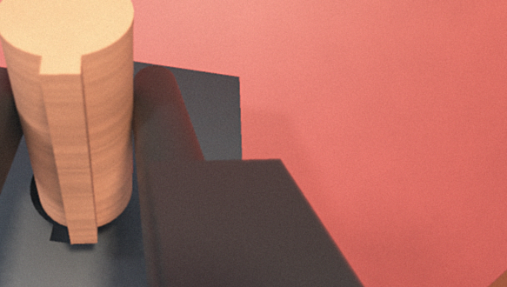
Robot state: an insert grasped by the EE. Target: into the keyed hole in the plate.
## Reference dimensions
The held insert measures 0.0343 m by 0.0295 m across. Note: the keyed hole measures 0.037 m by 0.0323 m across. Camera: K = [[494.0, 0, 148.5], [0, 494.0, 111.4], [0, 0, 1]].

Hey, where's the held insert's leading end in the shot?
(86, 187)

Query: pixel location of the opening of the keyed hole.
(78, 186)

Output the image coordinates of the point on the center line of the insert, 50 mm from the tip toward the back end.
(72, 73)

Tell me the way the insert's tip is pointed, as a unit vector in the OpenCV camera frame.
[-0.03, 0.67, 0.74]

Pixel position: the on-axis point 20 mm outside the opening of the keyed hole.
(78, 152)

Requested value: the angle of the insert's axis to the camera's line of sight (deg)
34°

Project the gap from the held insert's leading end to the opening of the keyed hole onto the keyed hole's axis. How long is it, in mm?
10 mm

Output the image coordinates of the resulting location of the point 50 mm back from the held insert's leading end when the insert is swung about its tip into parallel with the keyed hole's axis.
(89, 80)

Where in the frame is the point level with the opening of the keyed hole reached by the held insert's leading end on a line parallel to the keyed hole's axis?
(85, 202)

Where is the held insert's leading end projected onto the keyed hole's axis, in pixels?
(78, 170)

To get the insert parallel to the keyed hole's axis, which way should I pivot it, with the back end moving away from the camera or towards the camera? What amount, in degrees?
towards, 3°

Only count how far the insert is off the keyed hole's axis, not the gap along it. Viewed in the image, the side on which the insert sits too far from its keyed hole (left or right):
Right

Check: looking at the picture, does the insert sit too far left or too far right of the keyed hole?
Too far right

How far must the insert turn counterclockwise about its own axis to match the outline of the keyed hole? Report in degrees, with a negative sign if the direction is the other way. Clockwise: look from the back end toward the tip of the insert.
-9

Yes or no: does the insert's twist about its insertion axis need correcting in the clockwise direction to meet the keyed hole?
Yes

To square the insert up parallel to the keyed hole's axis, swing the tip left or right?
left

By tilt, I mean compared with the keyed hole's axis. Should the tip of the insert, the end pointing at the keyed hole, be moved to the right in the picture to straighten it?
No

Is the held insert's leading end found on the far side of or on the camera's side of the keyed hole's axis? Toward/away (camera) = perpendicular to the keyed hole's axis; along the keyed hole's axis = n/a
camera's side

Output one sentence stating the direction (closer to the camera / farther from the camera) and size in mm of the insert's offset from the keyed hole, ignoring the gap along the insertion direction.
The insert is 6 mm closer to the camera.
